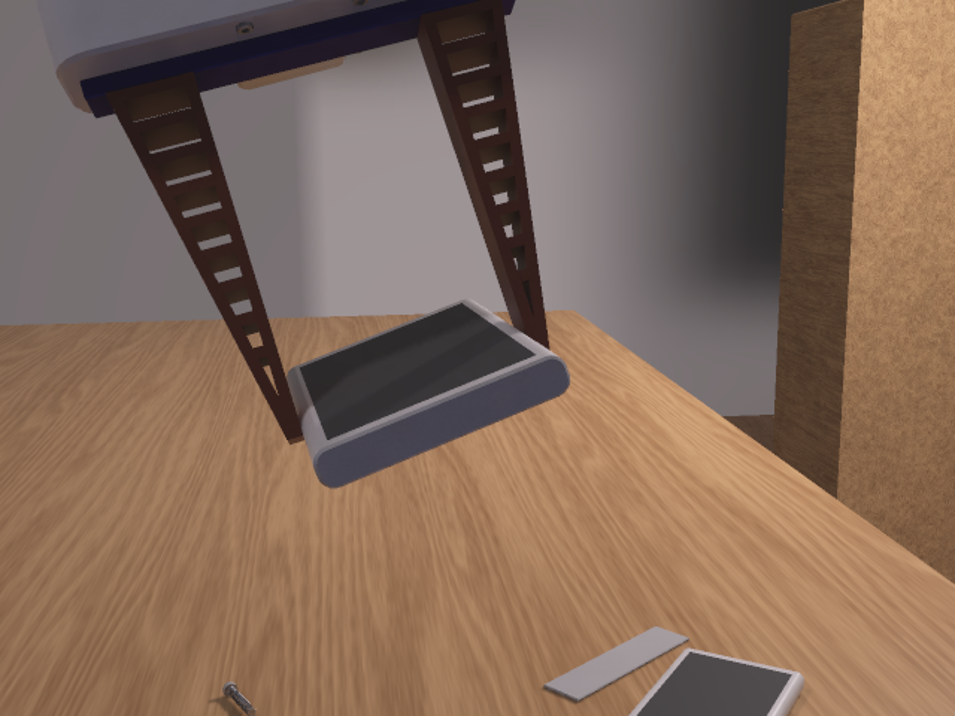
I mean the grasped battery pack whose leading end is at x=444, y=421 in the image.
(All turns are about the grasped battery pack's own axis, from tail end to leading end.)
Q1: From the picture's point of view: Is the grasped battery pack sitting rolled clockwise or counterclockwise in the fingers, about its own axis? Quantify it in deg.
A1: Counterclockwise, 5°
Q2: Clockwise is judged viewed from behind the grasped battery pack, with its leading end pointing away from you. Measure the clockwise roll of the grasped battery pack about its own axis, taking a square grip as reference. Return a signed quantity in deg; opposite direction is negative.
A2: 5
